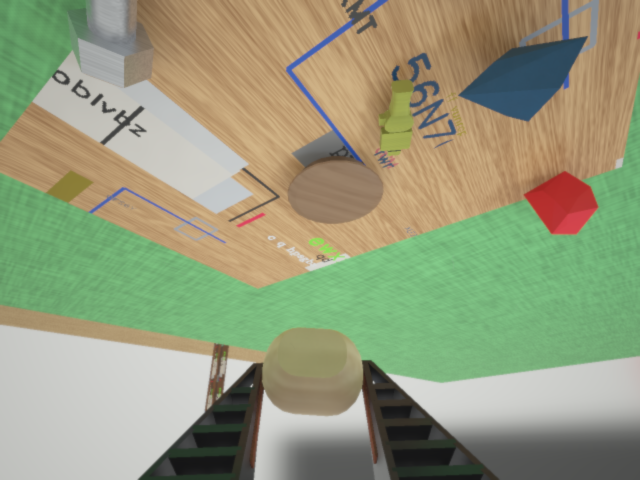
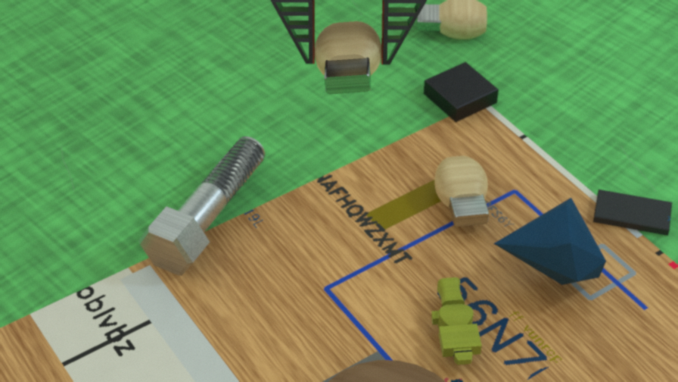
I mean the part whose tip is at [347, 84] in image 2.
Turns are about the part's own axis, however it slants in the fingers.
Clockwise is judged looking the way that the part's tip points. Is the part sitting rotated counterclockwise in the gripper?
no
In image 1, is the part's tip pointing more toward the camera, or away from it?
away
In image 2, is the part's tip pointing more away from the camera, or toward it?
toward
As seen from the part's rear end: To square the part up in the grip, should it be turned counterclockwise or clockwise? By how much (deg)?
5.0° counterclockwise
